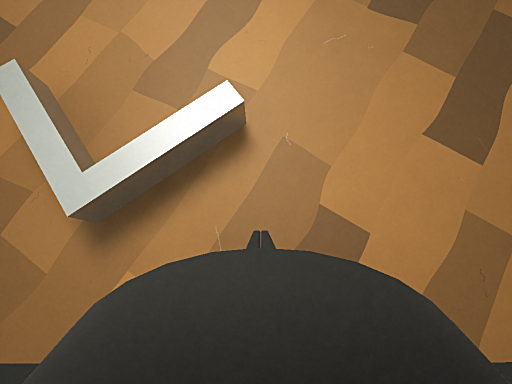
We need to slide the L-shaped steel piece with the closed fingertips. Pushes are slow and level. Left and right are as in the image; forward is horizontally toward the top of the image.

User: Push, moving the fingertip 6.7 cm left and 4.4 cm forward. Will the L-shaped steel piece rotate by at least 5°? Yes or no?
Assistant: No
